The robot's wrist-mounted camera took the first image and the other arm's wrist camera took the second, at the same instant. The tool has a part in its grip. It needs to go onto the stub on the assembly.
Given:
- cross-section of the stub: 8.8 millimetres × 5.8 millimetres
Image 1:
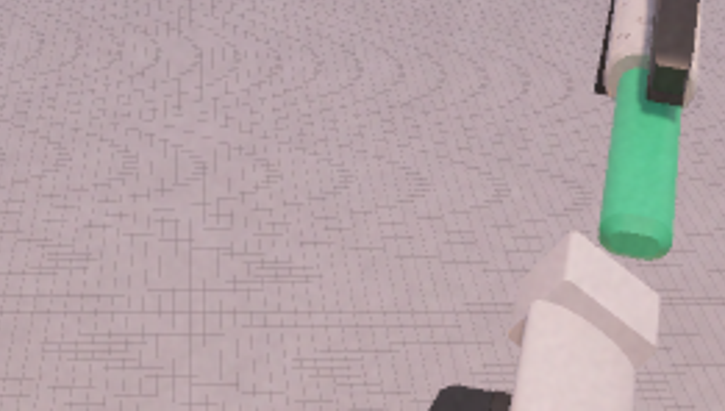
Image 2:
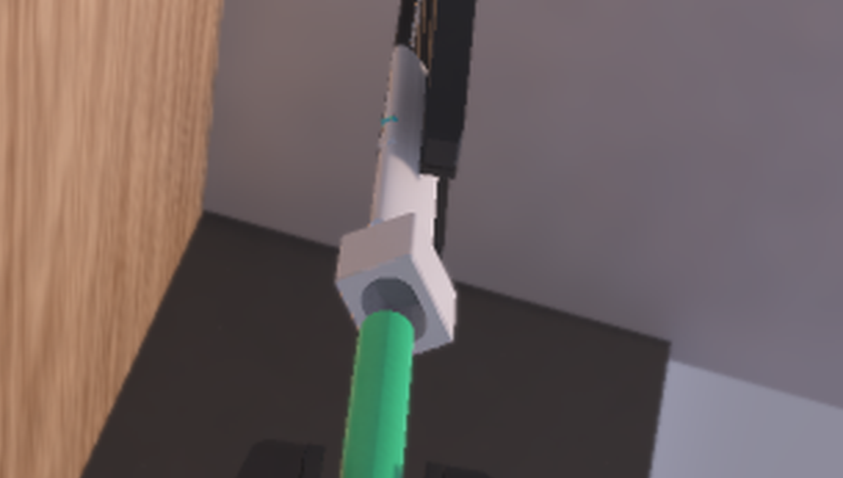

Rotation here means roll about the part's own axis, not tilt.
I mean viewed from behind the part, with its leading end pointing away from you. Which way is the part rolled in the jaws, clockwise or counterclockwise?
clockwise

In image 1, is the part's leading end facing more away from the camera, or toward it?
away
